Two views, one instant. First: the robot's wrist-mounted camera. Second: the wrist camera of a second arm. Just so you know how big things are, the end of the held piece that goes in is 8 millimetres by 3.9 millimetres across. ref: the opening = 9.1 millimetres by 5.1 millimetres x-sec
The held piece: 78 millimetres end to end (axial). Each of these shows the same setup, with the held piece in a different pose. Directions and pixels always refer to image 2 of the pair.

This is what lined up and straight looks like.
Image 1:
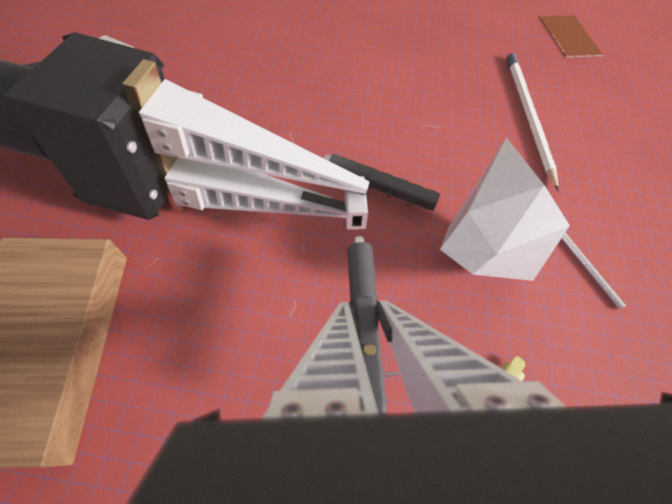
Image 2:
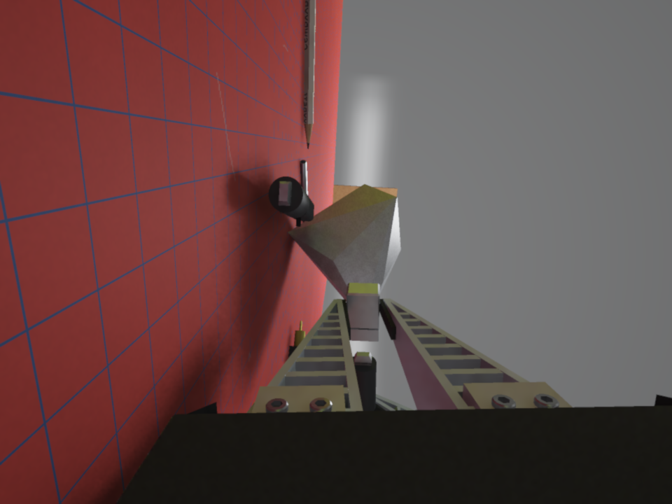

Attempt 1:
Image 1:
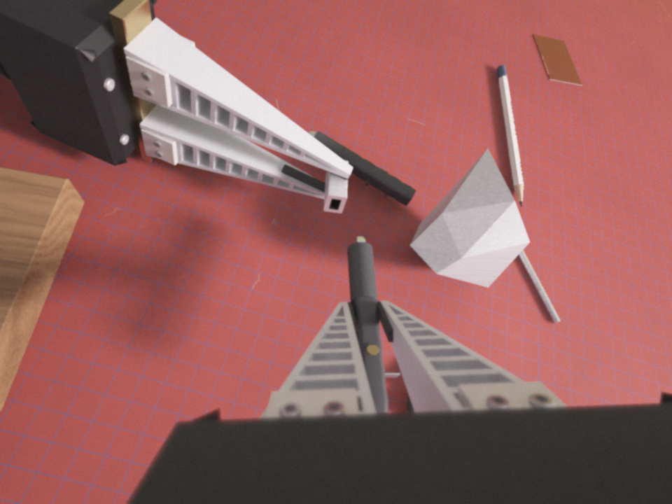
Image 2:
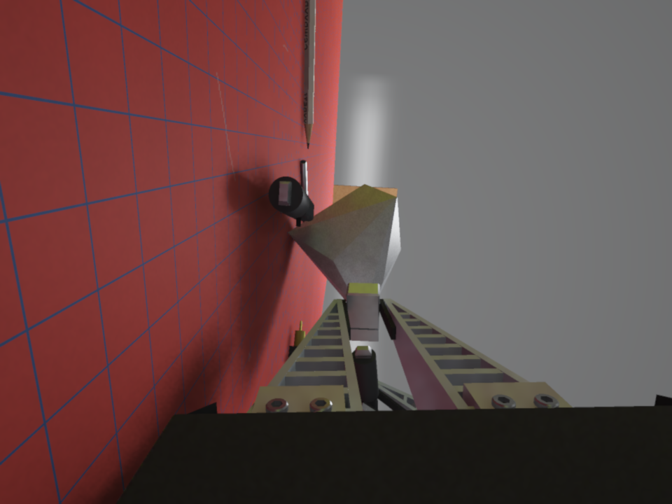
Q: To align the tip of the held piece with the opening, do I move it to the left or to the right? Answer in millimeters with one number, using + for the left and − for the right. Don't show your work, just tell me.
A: -0.1
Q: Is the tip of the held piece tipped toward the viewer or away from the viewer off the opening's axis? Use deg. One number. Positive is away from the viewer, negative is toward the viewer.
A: -4
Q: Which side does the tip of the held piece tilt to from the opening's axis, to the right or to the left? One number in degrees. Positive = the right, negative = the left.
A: -4
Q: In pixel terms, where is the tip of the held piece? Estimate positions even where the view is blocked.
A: (362, 347)
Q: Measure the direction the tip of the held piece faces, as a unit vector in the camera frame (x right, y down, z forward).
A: [-0.11, -0.87, -0.49]

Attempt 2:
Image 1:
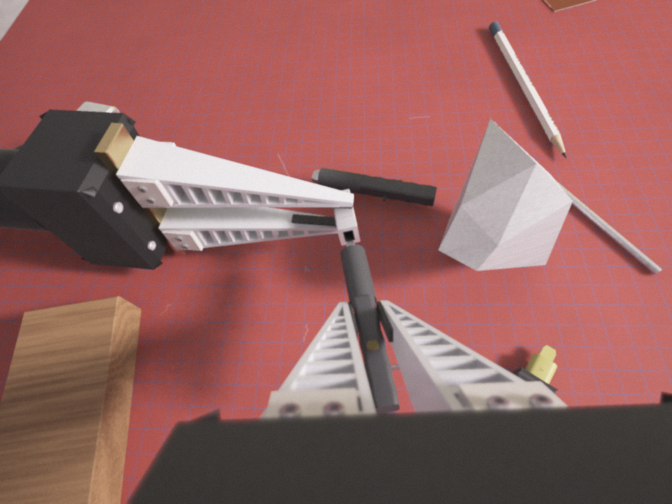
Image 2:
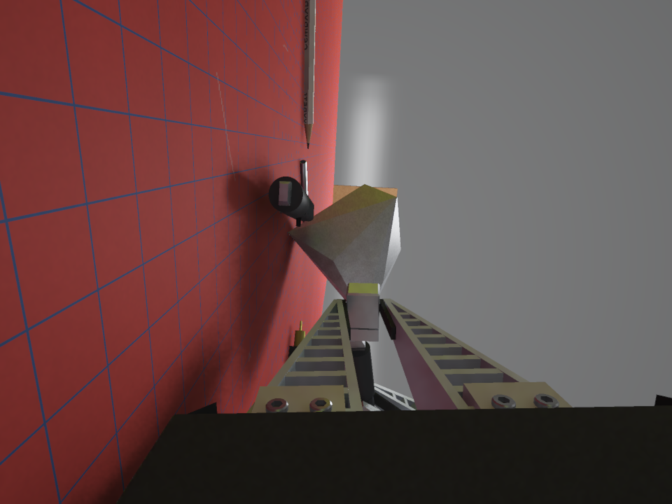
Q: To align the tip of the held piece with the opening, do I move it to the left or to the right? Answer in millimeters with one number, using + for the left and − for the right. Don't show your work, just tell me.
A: -3.5
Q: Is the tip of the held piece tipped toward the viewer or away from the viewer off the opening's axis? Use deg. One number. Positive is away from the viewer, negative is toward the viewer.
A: -1
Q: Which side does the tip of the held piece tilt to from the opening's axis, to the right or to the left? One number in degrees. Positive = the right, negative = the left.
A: -5
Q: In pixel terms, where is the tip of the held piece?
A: (355, 338)
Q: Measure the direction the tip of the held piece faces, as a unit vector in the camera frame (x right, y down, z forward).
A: [-0.13, -0.89, -0.45]

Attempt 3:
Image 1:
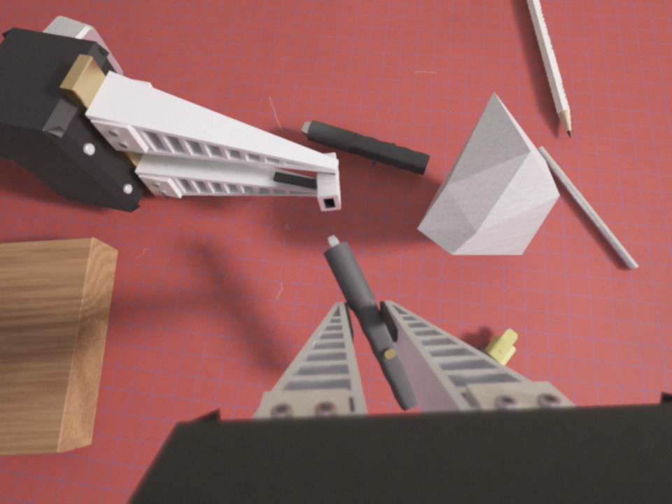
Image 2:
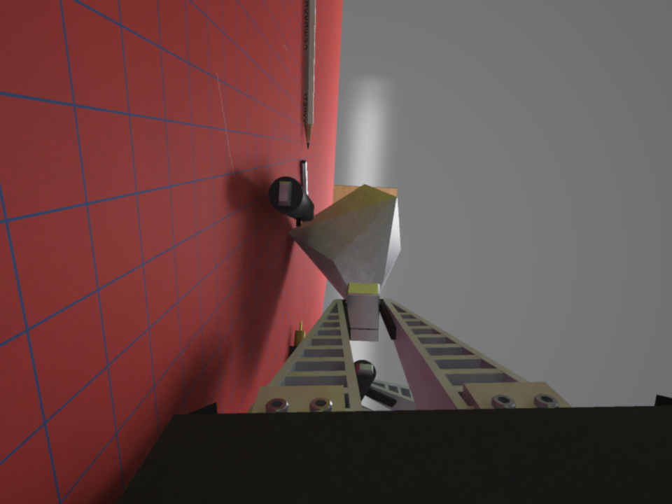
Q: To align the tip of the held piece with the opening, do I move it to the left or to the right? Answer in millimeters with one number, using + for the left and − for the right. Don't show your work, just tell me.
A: 1.3
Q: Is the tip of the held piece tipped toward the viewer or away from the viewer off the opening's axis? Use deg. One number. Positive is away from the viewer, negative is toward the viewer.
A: -22
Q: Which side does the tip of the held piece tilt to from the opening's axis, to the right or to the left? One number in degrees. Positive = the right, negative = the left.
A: 12
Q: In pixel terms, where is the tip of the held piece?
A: (365, 366)
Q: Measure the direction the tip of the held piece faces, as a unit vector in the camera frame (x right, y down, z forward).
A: [0.15, -0.65, -0.75]
